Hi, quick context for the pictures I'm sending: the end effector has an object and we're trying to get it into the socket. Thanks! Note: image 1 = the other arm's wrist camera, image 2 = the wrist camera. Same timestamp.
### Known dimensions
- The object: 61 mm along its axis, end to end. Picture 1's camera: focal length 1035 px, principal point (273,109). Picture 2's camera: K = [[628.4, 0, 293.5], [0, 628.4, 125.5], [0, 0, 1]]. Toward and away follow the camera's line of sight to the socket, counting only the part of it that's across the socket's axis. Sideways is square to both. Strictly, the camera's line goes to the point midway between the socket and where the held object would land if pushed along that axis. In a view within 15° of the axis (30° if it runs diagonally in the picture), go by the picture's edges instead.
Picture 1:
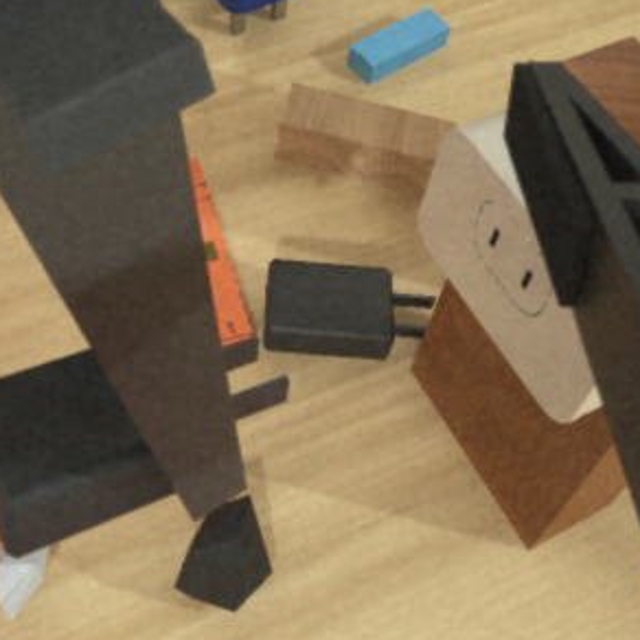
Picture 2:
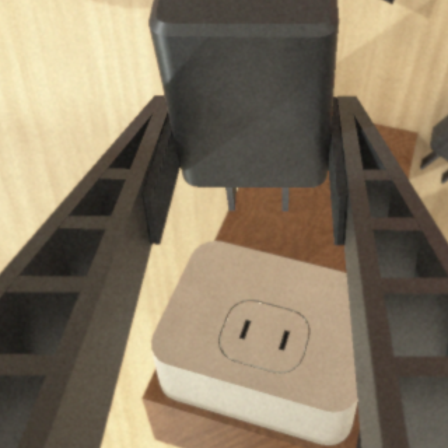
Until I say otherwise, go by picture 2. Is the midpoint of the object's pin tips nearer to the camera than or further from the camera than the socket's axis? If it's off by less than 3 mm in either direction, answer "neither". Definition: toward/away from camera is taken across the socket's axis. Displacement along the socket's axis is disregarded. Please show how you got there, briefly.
Picture 2: tip at (259,200), socket at (264,334)
Picture 1: tip at (272,367), socket at (510,258)
Let g be the gap along the axis, d the offset away from picture 2's camera, and s the offset to the right in picture 2
s ≈ -1.1 mm
In picture 2 it looks 30.6 mm out along the axis: 0.48 g + 0.88 d = 30.6
In picture 1 it looks 54.3 mm out along the axis: 0.86 g + 0.38 d + 0.34 s = 54.3
Solving: g = 63.5 mm, d = 0.1 mm
Answer: neither
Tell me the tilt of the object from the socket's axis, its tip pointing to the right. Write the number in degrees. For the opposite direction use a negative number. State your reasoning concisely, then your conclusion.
Tip at (259,200)
50 mm back along its center line: (248,45)
If it were straight, that would be at (256,25)
The difference has a component of 8.1 px to the left
At about 5.49 px/mm, that's 8.1 / 5.49 = 1.5 mm
Its back end leans asin(1.5 / 50) = 2° that way, so its tip points to the right
Answer: 2
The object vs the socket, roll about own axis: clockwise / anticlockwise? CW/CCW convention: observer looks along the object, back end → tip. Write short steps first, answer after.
Across its tip, its midline runs from (229,200) to (288,200)
Matched to the socket, that would run from (231,193) to (287,207)
So it's rolled about 16° anticlockwise
Answer: Anticlockwise
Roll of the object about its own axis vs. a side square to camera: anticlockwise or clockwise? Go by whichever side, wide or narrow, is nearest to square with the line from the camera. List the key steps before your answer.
Across its tip, its midline runs from (229,200) to (288,200)
Square to the camera, that would run from (229,202) to (288,198)
So it's rolled about 6° clockwise
Answer: Clockwise
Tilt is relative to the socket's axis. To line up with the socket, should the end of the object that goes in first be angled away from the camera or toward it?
toward
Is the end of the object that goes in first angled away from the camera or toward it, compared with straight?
away
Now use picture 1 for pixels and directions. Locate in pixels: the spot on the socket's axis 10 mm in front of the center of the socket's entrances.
(475,273)
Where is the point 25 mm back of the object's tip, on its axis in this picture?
(163,407)
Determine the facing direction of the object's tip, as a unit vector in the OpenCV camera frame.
[0.87, -0.20, 0.45]
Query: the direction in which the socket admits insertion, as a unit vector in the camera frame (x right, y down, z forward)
[0.88, -0.29, 0.37]
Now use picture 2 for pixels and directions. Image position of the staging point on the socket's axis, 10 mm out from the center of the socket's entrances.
(264,317)
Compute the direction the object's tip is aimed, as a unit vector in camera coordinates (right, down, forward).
[0.00, 0.65, 0.76]
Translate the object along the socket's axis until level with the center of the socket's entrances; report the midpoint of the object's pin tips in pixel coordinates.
(261,334)
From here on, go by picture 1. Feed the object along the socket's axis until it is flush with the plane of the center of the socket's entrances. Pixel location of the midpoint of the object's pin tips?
(513,261)
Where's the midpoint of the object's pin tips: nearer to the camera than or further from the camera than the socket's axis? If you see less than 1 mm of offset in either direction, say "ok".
ok
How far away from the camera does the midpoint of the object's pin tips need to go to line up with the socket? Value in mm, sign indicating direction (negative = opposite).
0.6
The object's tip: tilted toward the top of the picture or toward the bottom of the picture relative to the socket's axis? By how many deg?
3 deg down
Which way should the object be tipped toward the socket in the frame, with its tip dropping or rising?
rising
